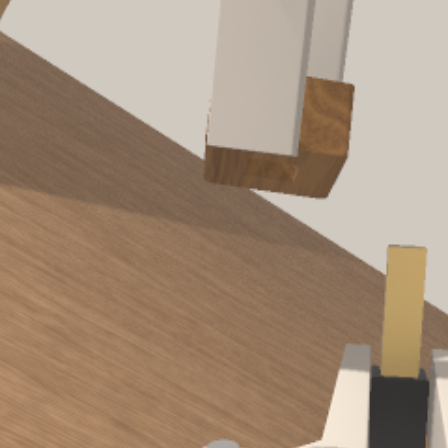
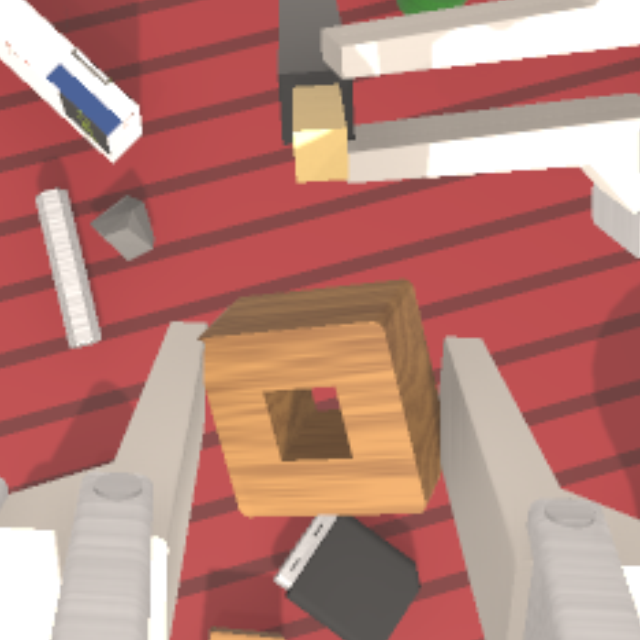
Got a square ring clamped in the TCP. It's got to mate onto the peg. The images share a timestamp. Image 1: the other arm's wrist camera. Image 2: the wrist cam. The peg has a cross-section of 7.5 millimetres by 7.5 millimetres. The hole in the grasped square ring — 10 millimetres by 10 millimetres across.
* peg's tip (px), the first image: (407, 246)
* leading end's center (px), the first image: (271, 170)
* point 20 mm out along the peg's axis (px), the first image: (413, 144)
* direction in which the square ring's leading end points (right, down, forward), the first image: [-0.09, 0.97, -0.21]
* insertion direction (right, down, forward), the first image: [-0.06, 0.99, 0.13]
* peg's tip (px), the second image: (321, 155)
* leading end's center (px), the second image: (341, 375)
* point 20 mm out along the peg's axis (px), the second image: (325, 202)
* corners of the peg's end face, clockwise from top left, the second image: (293, 131), (346, 128), (349, 179), (296, 182)
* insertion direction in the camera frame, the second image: [0.04, -0.35, 0.94]
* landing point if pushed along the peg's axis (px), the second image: (337, 333)
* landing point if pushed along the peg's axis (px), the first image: (268, 238)

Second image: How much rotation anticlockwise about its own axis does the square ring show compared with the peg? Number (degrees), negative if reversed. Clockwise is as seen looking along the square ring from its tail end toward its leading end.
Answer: 11

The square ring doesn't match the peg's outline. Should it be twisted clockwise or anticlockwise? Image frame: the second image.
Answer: clockwise

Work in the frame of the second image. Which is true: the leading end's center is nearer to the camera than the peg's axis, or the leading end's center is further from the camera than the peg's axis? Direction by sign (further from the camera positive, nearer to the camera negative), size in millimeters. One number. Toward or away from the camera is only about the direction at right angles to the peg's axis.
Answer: 28

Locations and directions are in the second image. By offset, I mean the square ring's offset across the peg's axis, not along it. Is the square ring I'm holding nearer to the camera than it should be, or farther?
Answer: It's farther than it should be.

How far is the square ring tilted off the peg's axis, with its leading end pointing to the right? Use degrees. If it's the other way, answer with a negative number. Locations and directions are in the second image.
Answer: 20

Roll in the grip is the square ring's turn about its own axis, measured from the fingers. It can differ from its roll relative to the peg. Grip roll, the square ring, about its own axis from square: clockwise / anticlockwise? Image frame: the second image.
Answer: anticlockwise

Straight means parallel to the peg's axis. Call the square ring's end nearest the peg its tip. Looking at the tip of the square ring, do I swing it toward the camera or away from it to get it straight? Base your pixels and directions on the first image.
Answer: Away

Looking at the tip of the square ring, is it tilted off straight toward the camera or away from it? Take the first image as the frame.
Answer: Toward
